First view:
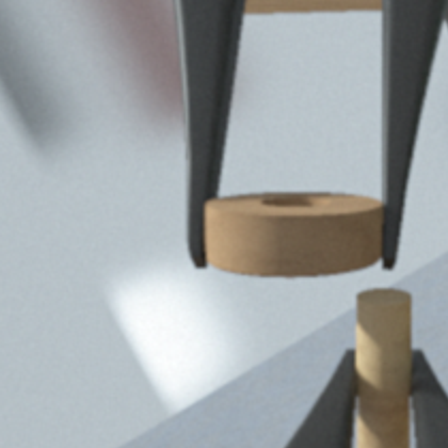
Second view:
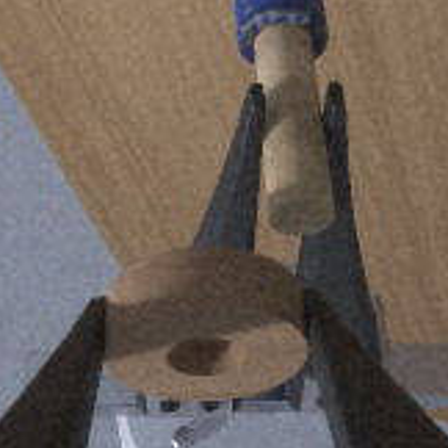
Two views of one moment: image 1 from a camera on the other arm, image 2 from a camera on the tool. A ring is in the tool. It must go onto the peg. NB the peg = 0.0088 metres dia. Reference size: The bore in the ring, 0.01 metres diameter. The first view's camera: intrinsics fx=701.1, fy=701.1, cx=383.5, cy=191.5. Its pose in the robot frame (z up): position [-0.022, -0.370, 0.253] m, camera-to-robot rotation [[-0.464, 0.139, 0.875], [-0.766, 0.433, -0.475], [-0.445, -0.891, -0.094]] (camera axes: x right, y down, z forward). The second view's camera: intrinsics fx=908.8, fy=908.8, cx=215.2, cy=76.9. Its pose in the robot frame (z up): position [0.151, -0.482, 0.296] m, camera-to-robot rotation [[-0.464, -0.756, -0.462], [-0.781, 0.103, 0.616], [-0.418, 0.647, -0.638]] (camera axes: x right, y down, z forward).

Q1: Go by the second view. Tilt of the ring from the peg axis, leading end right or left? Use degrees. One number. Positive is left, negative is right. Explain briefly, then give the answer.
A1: Leading end at (204, 298)
10 mm back along its center line: (207, 371)
If it were straight, that would be at (206, 373)
The difference has a component of 1.2 px right
At about 8.14 px/mm, that's 1.2 / 8.14 = 0.1 mm
Its rear end leans asin(0.1 / 10) = 1° that way, so its leading end points left
So: 1
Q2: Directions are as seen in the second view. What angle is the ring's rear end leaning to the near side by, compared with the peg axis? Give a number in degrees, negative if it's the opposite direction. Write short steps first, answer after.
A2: If it were straight, the ring would be seen about 63° from end-on
It's seen about 60° from end-on
Its rear end leans 63 - 60 = 3° to the near side, so its leading end points to the far side
So: 3
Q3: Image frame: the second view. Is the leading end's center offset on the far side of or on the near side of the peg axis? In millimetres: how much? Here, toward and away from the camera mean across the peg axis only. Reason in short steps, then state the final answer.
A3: The second view: leading end at (204, 298), peg at (301, 218)
The first view: leading end at (295, 257), peg at (384, 296)
Let g be the gap along the axis, d the offset away from the second view's camera, and s the offset to the right in the second view
s ≈ -13.4 mm
In the second view it looks 9.1 mm out along the axis: 0.85 g + 0.53 d + 0.03 s = 9.1
In the first view it looks 5.6 mm out along the axis: 0.95 g - 0.31 d + 0.02 s = 5.6
Solving: g = 7.9 mm, d = 5.3 mm
So: far side, 5.3 mm
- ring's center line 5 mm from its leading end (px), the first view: (295, 223)
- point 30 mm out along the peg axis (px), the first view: (384, 103)
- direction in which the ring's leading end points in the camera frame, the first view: [-0.01, 0.99, 0.12]
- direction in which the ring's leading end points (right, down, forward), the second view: [-0.04, -0.73, 0.69]
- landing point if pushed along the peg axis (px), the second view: (203, 245)
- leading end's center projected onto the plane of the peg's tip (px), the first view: (296, 309)
